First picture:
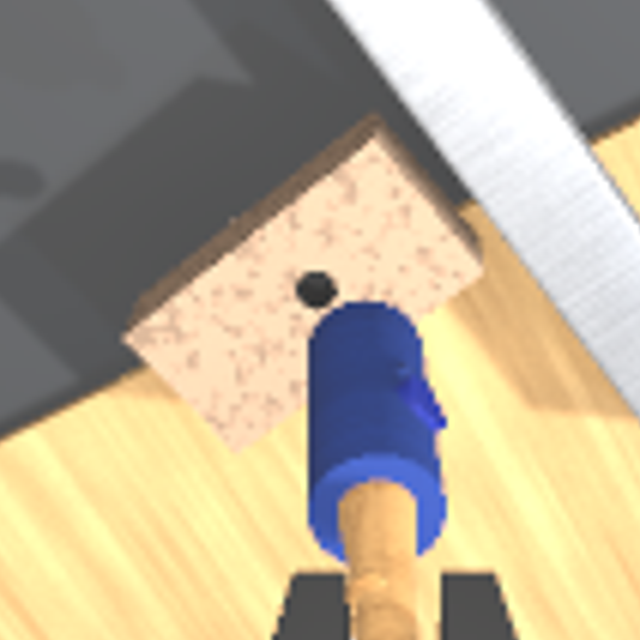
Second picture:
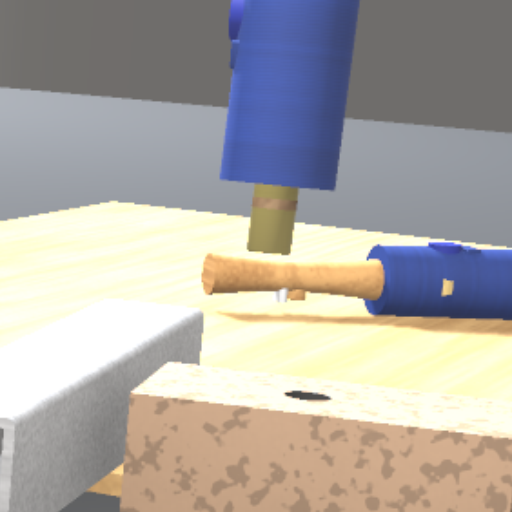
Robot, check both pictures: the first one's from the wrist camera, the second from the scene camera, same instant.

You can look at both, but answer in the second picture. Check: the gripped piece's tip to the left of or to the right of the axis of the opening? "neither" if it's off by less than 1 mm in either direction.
left
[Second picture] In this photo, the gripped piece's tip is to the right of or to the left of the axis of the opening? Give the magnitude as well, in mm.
left, 6.2 mm
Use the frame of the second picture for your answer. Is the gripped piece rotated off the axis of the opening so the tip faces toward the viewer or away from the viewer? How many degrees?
toward, 5°
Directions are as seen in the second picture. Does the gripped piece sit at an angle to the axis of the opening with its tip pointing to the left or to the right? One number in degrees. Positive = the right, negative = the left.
-1
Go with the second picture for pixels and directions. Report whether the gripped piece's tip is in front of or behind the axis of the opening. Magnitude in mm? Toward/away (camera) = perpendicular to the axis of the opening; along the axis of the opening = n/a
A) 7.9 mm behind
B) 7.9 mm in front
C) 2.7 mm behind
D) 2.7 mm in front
C
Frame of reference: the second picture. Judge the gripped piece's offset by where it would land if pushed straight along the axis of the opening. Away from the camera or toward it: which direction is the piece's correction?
Toward the camera.
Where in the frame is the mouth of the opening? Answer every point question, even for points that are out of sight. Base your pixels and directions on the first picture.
(316, 290)
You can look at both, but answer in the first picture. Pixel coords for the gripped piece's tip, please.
(362, 319)
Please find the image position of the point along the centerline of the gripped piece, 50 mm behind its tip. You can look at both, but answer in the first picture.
(382, 584)
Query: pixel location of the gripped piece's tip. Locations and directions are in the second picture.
(268, 252)
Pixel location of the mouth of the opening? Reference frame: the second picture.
(307, 395)
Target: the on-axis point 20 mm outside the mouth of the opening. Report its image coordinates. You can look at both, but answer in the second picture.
(326, 224)
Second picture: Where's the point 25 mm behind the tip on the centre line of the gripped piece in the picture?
(296, 34)
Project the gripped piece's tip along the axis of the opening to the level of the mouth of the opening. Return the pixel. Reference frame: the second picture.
(254, 386)
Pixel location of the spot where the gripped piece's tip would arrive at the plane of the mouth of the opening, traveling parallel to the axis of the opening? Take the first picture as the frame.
(363, 271)
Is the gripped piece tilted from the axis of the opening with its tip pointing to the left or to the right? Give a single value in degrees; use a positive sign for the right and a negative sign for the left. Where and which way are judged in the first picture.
-3
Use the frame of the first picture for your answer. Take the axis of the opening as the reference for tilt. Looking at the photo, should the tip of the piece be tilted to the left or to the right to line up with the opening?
To the right.
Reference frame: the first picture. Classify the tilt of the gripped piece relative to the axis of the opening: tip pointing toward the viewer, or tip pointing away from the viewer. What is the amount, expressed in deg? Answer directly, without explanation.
toward, 4°
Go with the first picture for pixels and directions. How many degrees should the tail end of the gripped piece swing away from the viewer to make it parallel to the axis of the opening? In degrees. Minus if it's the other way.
-4
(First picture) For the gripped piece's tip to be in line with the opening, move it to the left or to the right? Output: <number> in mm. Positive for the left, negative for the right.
6.0
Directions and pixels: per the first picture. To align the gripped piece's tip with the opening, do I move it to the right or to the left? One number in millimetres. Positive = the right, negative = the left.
-6.0
